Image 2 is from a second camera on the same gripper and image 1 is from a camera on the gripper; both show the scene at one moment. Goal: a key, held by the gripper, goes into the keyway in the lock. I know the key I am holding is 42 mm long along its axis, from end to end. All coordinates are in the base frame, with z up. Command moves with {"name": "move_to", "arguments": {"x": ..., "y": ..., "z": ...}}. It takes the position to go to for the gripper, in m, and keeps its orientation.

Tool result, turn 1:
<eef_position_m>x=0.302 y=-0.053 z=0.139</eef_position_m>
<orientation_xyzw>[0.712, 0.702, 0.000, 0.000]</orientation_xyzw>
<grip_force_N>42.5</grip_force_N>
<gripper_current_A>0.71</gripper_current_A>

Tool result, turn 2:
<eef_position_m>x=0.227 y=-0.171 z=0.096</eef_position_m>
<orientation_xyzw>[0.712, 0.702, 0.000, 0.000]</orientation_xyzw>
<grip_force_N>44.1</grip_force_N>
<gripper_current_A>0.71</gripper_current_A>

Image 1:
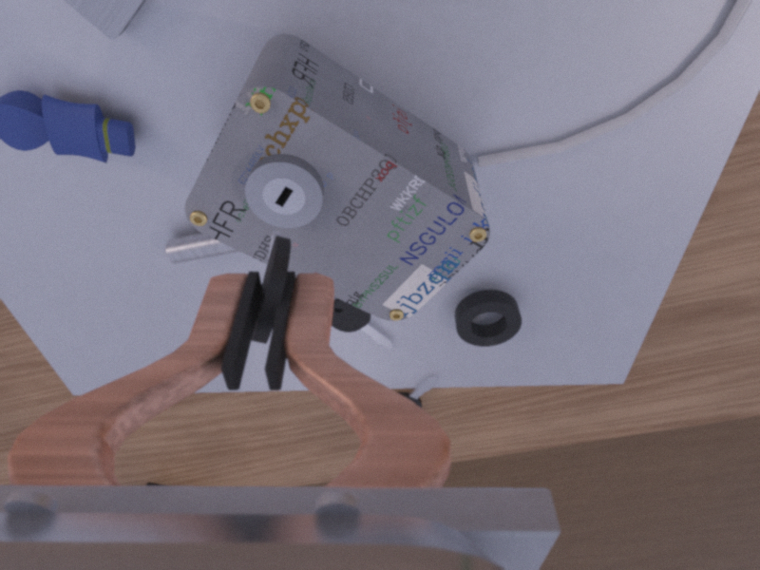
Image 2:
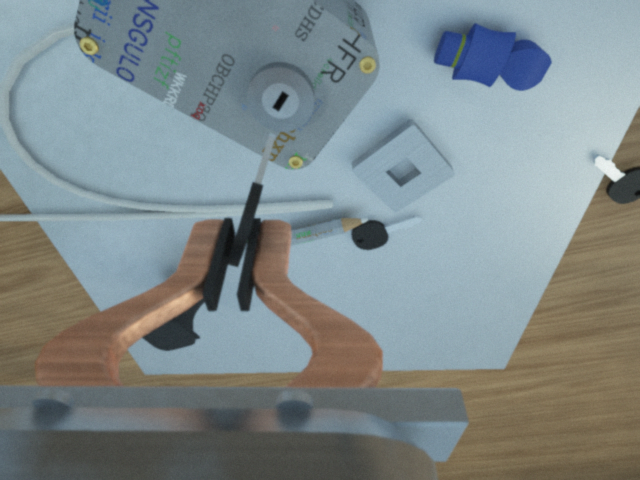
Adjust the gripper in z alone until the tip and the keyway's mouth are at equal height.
{"name": "move_to", "arguments": {"x": 0.227, "y": -0.171, "z": 0.076}}
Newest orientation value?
[0.712, 0.702, 0.000, 0.000]
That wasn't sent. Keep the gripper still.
{"name": "move_to", "arguments": {"x": 0.227, "y": -0.171, "z": 0.096}}
